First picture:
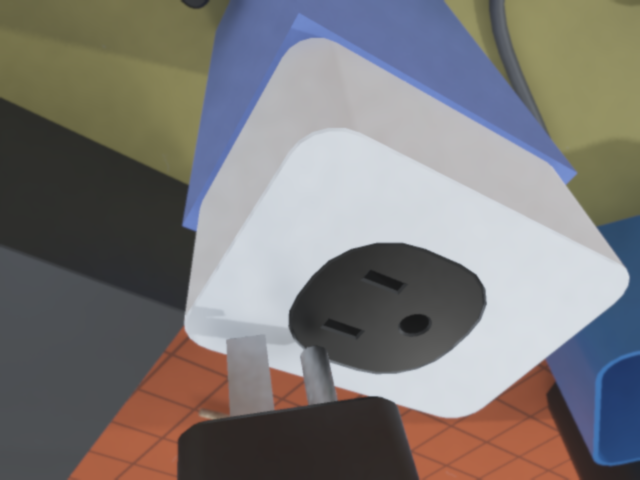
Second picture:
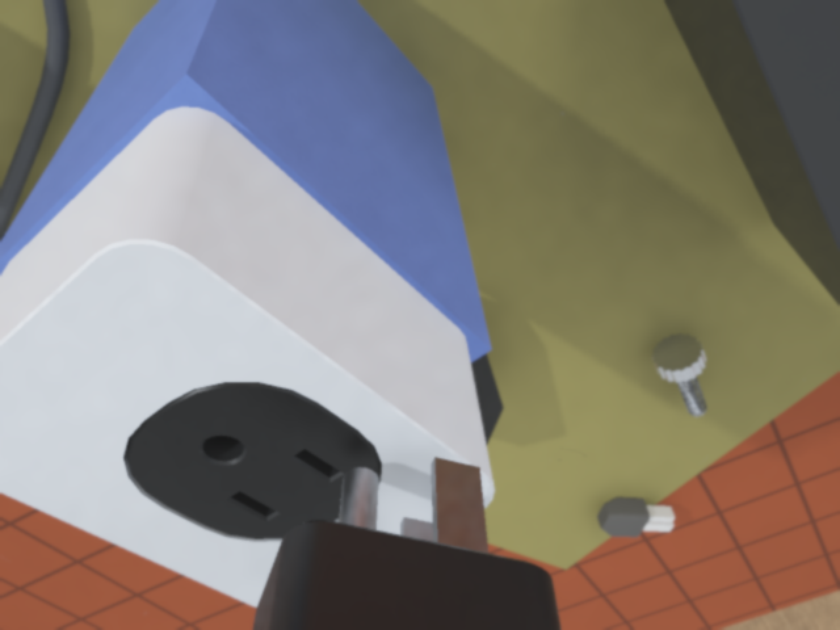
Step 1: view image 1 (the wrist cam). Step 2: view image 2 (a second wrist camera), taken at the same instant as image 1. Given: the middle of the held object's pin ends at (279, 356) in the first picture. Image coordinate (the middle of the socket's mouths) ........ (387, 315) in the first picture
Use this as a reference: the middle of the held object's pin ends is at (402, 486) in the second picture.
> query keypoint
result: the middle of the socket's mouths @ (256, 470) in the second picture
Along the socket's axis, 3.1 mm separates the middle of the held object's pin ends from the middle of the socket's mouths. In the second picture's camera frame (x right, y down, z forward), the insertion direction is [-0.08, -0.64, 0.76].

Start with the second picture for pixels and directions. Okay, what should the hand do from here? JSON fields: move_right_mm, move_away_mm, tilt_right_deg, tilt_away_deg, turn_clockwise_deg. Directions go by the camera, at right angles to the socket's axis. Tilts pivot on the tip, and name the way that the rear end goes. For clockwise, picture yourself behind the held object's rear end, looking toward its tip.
{"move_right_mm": -19.6, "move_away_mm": 0.5, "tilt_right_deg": 4, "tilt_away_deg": 4, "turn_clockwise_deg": 31}
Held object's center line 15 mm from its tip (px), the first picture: (290, 438)
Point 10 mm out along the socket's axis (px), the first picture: (398, 363)
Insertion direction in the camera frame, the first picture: [-0.08, -0.64, 0.76]
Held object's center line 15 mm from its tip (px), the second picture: (402, 585)
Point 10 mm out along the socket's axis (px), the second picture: (249, 535)
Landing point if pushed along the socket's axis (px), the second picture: (401, 467)
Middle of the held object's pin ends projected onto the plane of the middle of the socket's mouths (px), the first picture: (278, 342)
